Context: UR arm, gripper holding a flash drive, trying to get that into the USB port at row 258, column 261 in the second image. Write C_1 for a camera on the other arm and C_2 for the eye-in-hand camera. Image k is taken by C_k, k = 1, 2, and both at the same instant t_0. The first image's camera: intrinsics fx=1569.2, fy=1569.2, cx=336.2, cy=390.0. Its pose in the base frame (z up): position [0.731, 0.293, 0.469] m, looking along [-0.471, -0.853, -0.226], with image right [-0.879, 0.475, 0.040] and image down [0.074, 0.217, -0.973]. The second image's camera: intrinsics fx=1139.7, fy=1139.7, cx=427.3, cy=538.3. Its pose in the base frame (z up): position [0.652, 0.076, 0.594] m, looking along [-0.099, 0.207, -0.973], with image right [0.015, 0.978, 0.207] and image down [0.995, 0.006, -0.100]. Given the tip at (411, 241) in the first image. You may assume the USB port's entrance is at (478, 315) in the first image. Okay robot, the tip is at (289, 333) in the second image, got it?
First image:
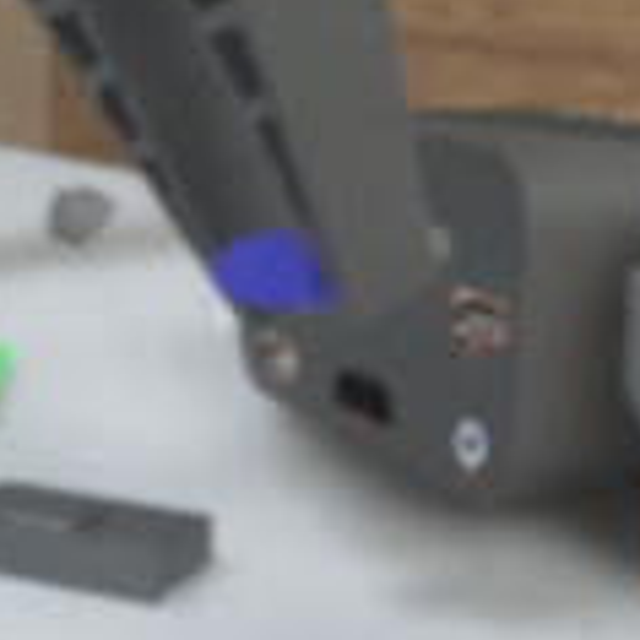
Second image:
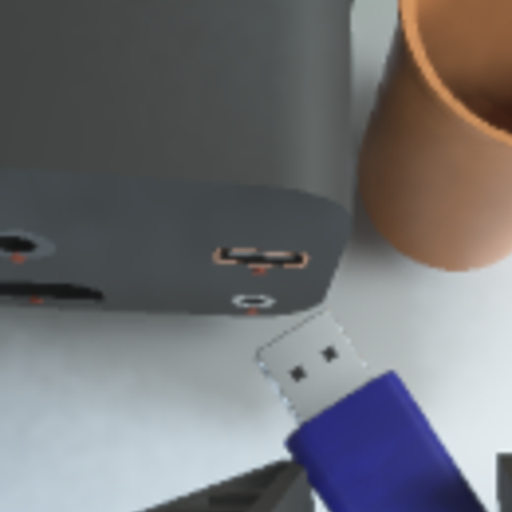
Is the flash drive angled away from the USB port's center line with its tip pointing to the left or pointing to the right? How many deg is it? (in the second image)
34° left

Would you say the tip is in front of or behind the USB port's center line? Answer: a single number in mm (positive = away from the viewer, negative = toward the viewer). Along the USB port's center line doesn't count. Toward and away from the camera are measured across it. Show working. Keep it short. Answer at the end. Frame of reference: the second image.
The second image: tip at (289, 333), USB port at (261, 258)
The first image: tip at (411, 241), USB port at (478, 315)
Let g be the gap along the axis, d the offset away from the second image's camera, and s the offset to the right in the second image
s ≈ 4.1 mm
In the second image it looks 10.1 mm out along the axis: 0.94 g + 0.33 d = 10.1
In the first image it looks -11.9 mm across the axis (down is positive): 0.99 d + 0.13 s = -11.9
Solving: g = 15.2 mm, d = -12.6 mm
Final answer: -12.6

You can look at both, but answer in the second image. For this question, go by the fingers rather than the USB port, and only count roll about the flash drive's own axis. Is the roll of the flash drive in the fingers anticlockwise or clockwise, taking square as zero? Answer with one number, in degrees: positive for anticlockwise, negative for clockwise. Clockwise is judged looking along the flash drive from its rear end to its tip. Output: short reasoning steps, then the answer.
Across its tip, its midline runs from (253, 355) to (325, 311)
Square in the fingers, that would run from (254, 357) to (325, 309)
So it's rolled about 14° clockwise
Final answer: -14
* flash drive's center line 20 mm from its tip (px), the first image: (351, 256)
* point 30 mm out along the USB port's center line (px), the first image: (312, 325)
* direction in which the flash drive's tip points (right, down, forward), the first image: [0.47, -0.19, 0.86]
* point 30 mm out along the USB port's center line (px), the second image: (261, 453)
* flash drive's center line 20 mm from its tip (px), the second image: (369, 452)
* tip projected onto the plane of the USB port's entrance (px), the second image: (289, 228)
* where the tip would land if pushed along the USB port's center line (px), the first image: (494, 238)

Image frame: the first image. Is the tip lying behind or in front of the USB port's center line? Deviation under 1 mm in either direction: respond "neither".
in front

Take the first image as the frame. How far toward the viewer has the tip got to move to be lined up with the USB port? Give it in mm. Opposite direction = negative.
-5.4
